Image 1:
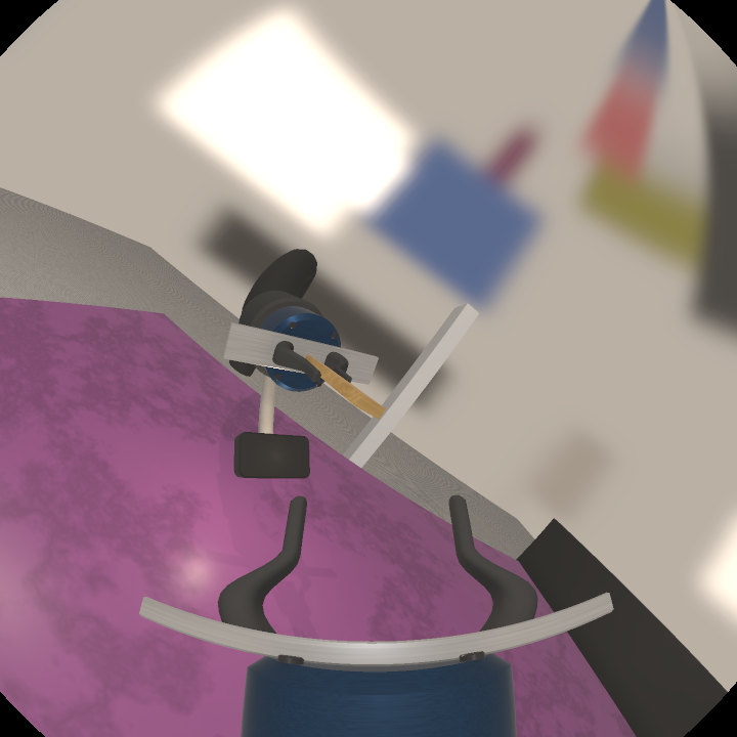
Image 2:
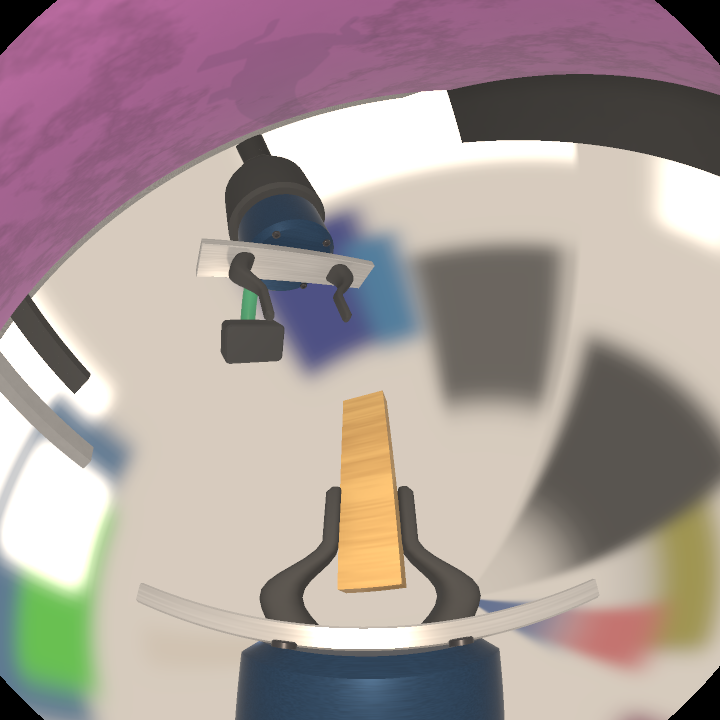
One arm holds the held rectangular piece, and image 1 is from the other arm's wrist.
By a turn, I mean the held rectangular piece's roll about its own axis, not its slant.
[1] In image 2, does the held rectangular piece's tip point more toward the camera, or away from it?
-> Away
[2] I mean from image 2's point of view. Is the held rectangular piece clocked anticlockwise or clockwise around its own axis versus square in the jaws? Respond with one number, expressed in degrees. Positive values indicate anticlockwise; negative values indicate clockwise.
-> 18
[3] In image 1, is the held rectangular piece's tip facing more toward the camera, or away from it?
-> Toward
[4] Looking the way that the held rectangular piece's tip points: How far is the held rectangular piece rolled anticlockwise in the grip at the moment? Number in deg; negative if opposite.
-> 18
